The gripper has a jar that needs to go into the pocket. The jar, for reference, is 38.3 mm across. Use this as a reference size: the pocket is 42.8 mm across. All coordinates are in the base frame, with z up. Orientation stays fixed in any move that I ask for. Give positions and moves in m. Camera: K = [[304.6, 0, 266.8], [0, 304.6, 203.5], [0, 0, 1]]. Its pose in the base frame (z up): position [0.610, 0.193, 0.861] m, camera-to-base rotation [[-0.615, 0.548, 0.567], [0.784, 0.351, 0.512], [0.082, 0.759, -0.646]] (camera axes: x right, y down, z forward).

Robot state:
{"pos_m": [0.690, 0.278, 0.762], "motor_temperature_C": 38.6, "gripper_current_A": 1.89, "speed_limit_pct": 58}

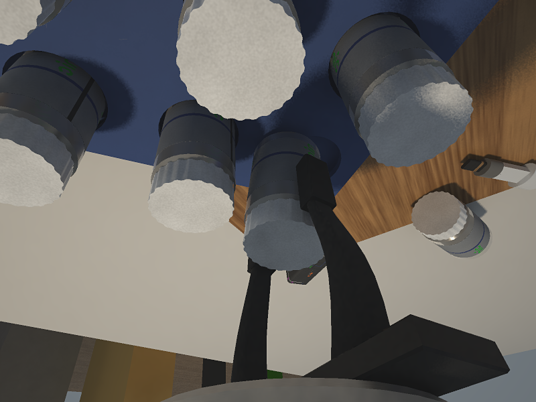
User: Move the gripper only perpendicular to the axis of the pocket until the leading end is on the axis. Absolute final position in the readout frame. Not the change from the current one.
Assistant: [0.690, 0.295, 0.762]
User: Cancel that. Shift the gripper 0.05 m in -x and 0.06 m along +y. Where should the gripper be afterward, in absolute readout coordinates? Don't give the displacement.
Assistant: [0.640, 0.338, 0.762]
